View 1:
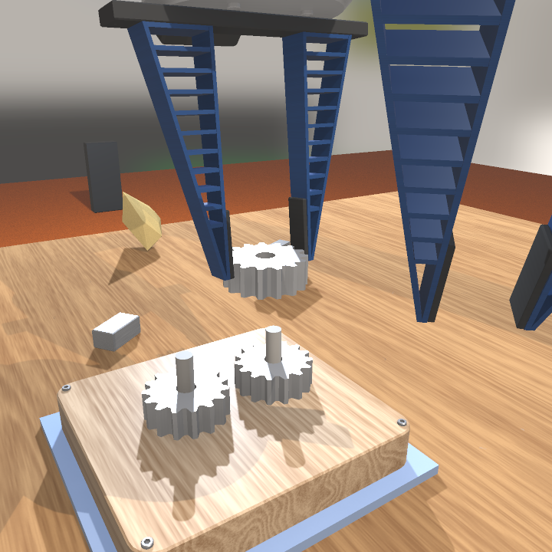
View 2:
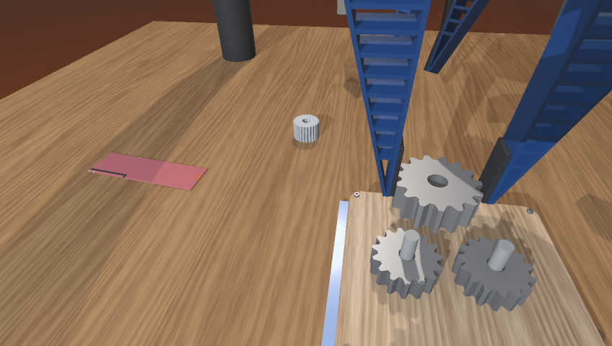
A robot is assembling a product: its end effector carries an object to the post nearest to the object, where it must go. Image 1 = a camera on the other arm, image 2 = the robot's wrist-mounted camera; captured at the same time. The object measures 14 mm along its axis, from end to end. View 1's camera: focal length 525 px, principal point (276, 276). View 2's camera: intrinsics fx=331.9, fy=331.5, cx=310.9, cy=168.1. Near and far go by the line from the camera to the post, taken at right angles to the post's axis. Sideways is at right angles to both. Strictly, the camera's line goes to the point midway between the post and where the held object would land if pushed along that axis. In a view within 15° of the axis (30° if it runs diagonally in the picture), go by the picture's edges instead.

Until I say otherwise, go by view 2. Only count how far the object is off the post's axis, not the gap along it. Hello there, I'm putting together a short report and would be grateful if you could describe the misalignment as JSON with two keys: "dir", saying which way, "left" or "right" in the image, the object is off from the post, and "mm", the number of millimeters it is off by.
{"dir": "right", "mm": 4.6}

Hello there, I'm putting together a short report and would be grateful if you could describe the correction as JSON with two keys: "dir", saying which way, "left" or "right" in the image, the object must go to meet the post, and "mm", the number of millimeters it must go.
{"dir": "left", "mm": 4.6}
